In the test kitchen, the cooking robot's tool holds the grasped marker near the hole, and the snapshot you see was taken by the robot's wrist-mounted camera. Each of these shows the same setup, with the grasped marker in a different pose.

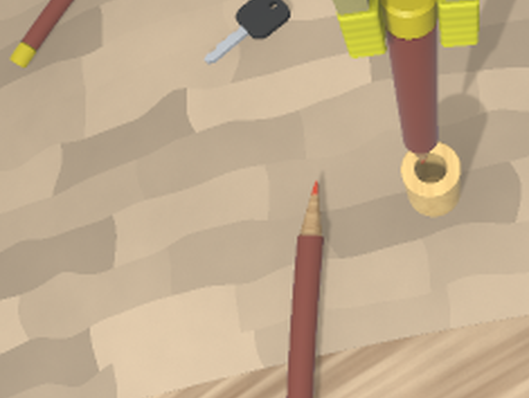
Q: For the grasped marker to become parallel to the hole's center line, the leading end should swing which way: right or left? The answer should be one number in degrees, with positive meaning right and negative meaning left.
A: +1.6
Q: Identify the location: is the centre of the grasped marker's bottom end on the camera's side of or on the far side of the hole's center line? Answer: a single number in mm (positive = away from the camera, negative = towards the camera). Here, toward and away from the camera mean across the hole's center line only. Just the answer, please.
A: -0.2
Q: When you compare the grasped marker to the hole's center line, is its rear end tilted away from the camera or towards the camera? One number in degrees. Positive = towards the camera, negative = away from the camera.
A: -1.2
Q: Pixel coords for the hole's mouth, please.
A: x=430, y=168

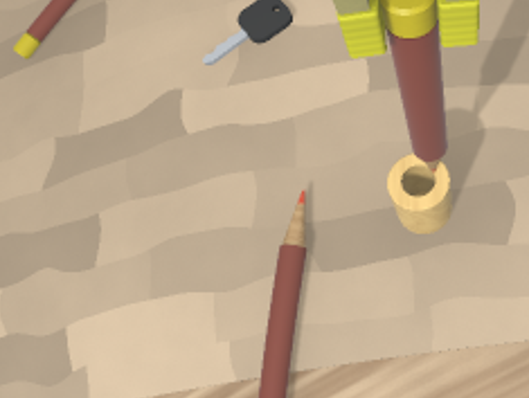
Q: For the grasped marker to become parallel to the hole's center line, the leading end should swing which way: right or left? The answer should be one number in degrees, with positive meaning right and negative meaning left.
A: +0.1
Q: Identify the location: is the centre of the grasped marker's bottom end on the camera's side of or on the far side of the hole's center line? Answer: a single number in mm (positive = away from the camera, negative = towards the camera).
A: +2.6
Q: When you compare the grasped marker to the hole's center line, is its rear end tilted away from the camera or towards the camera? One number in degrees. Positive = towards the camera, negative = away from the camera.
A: -0.6
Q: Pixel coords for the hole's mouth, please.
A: x=418, y=180

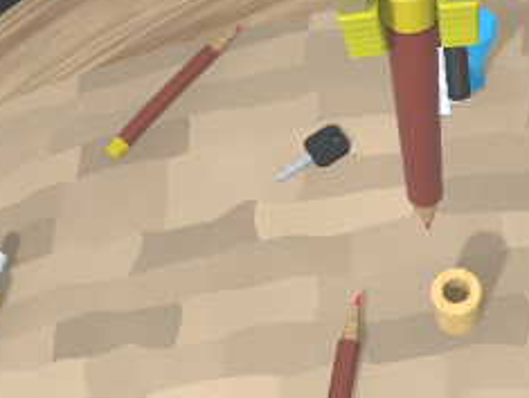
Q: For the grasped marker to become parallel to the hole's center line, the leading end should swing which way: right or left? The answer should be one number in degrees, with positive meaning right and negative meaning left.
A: +2.2
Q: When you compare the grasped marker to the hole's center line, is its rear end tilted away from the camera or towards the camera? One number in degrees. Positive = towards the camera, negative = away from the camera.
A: -3.4
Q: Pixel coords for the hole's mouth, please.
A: x=455, y=290

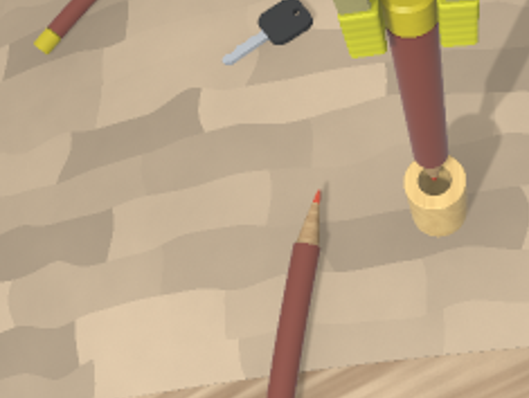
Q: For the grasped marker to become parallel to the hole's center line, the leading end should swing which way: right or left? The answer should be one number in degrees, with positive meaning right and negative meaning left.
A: 0.0
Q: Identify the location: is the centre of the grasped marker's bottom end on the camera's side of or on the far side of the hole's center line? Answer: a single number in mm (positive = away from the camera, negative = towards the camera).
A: 0.0
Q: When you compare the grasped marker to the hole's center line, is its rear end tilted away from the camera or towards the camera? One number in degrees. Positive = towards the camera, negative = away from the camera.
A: 0.0
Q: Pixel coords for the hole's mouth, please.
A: x=434, y=180

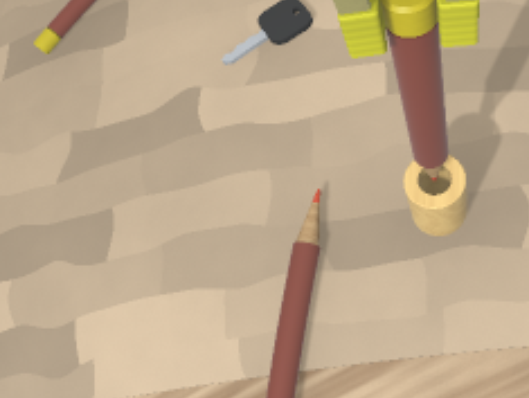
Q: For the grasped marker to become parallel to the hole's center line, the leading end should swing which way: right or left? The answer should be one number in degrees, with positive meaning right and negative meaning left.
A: +0.1
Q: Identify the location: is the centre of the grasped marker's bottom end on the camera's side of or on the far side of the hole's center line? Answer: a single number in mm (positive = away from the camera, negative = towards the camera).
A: -0.2
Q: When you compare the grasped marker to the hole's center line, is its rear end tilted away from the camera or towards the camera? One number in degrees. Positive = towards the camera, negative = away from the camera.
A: 0.0
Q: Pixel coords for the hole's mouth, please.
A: x=434, y=179

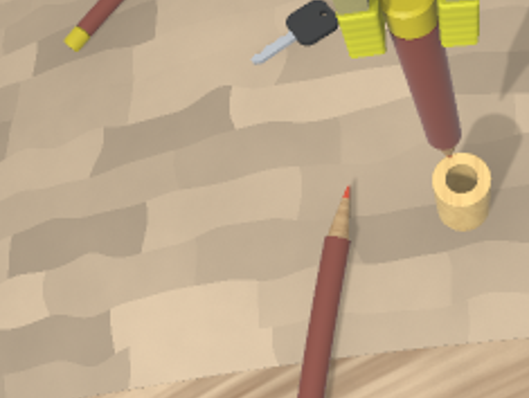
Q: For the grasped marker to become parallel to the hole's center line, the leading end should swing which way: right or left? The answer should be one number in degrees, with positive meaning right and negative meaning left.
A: -2.6
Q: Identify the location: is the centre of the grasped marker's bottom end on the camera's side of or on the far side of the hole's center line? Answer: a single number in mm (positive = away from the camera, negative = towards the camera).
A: +3.6
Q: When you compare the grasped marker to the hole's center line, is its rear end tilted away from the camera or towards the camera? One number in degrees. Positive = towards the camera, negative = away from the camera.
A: +3.7
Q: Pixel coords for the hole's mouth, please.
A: x=461, y=178
